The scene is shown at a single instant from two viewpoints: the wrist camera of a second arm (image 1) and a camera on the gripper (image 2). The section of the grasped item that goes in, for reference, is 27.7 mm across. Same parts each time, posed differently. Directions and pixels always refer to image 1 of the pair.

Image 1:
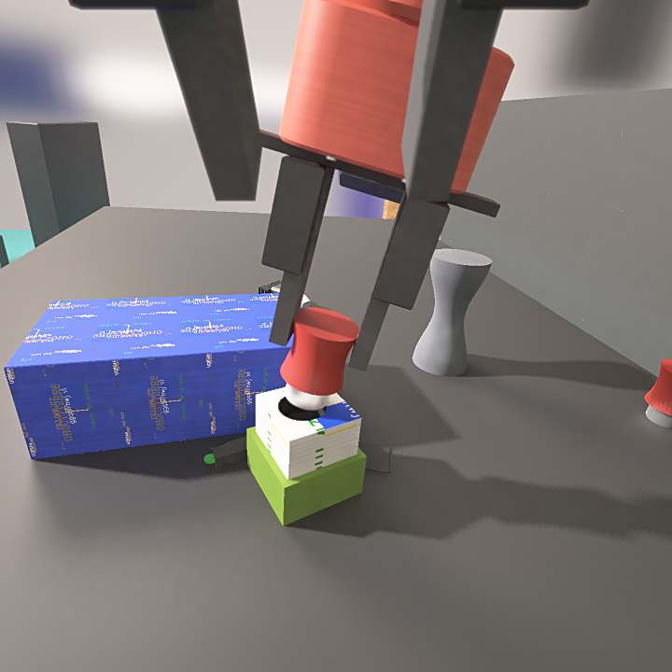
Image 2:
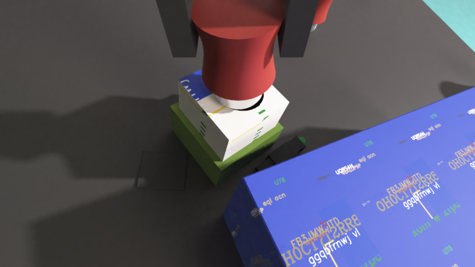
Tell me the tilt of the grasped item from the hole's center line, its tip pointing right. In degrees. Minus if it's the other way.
-10.5

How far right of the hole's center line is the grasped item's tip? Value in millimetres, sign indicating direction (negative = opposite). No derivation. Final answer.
2

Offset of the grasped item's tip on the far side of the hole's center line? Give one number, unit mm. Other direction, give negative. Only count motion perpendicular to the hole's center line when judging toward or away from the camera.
4
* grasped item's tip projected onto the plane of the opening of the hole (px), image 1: [306, 402]
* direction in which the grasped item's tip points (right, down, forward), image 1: [-0.26, 0.86, 0.44]
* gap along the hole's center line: 4 mm

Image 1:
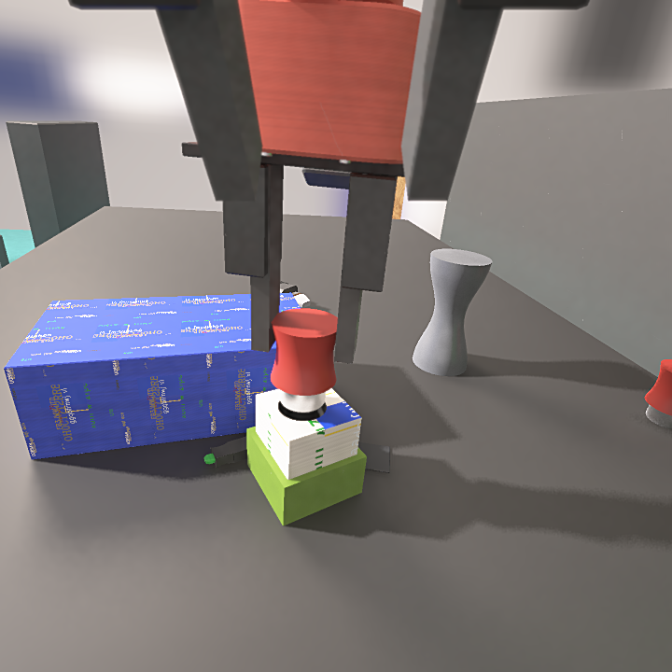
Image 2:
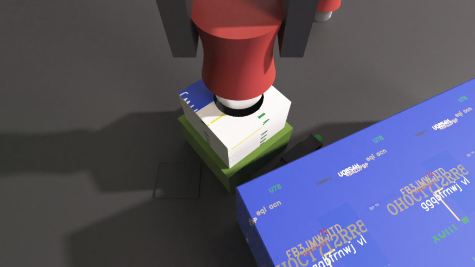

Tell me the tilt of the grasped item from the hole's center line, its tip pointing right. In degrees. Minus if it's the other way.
0.0

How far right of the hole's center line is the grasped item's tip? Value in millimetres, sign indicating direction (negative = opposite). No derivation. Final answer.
0

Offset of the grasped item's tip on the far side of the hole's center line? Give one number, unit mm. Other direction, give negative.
0
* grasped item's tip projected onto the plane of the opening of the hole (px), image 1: [302, 406]
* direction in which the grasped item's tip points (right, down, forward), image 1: [-0.08, 0.90, 0.44]
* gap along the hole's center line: 5 mm

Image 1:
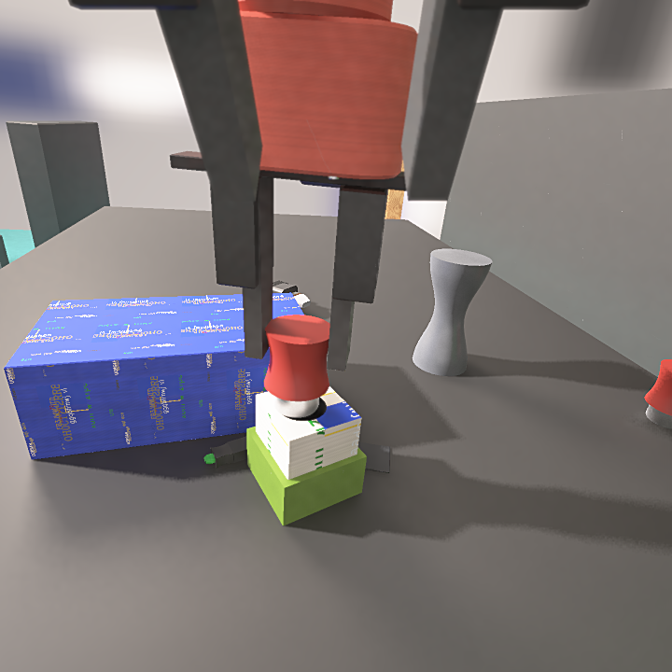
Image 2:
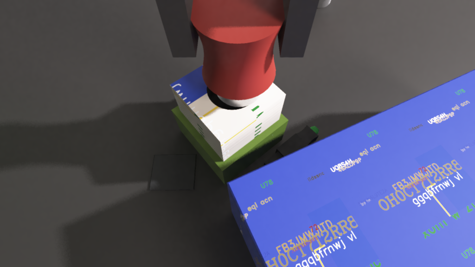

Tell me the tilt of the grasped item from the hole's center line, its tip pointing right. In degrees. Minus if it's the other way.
-0.3

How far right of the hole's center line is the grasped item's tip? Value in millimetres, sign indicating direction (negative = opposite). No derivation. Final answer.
-4

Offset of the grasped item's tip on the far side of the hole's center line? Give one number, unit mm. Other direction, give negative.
1
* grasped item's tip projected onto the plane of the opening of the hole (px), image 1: [295, 405]
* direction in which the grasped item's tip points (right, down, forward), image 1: [-0.08, 0.90, 0.43]
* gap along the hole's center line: 0 mm

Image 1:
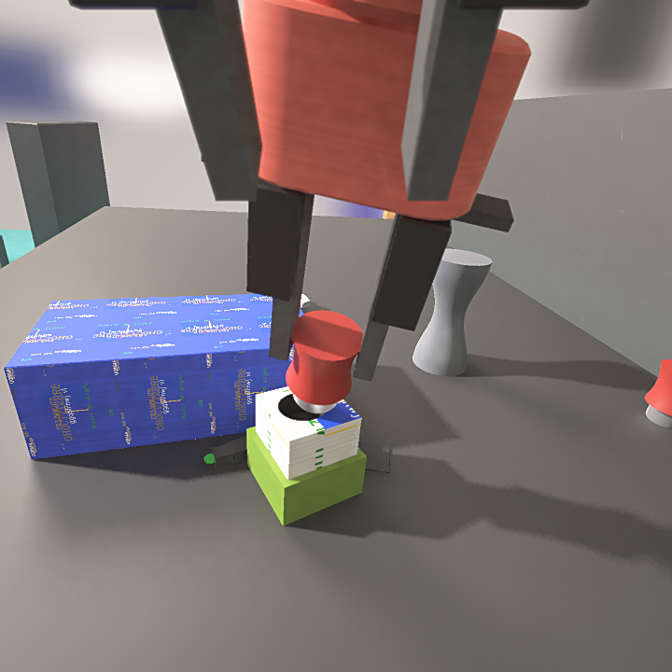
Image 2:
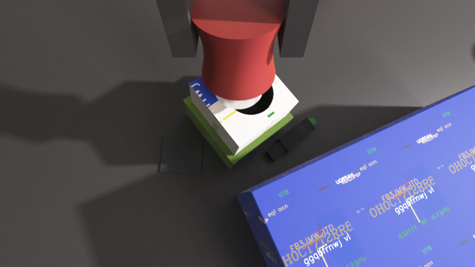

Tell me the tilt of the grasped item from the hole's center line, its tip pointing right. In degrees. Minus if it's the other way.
-4.3

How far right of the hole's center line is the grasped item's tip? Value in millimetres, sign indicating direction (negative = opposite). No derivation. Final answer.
8

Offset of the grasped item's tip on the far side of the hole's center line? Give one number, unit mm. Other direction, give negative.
2
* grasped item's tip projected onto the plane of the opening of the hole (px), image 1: [315, 405]
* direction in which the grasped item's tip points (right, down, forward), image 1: [-0.16, 0.73, 0.67]
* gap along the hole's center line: 7 mm

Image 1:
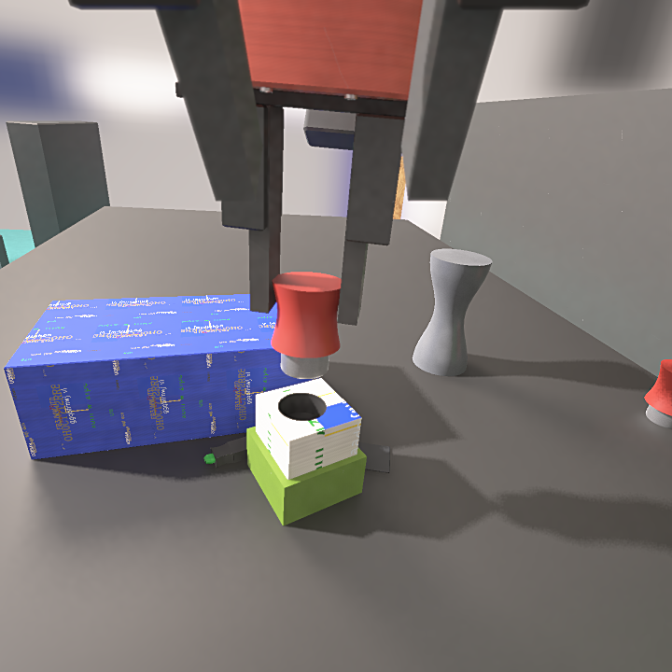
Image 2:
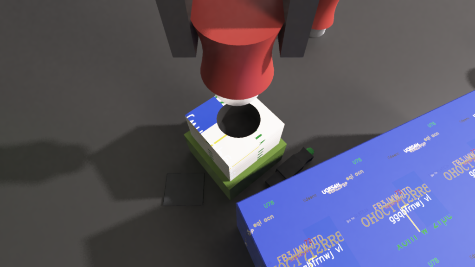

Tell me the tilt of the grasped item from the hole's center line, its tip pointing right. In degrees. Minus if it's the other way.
0.3

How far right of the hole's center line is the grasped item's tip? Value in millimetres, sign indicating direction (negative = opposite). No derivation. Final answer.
0

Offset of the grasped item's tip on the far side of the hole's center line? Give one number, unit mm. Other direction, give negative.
-4
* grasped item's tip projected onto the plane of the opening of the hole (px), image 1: [302, 409]
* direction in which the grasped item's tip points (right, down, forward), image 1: [-0.07, 0.92, 0.38]
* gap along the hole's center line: 29 mm

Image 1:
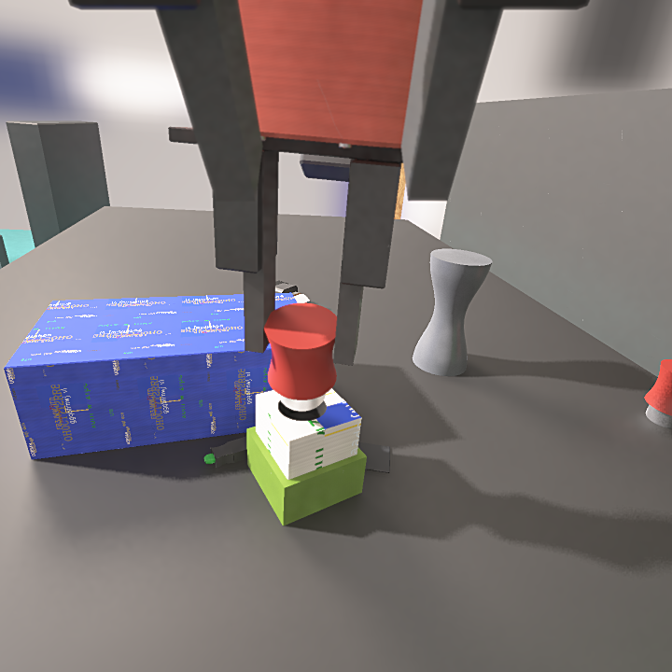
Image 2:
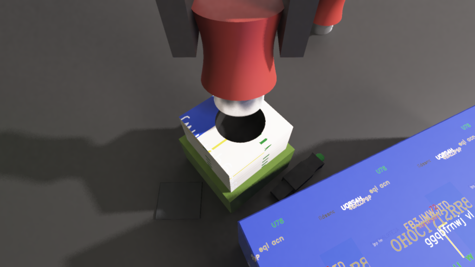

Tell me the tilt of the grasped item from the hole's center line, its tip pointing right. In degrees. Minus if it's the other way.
2.1

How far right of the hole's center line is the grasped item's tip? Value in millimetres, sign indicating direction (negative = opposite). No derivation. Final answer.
0

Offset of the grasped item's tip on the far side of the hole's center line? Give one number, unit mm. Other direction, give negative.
-5
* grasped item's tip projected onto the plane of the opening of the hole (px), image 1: [301, 411]
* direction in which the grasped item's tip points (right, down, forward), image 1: [-0.05, 0.78, 0.63]
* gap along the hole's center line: 12 mm
